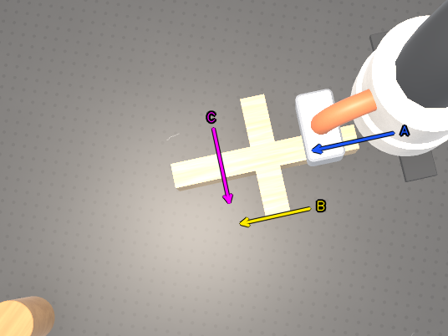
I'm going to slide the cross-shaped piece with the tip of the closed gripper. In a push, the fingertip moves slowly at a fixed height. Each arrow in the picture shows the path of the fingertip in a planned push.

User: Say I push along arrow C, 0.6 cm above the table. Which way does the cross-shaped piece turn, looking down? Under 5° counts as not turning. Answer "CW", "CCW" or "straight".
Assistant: CCW
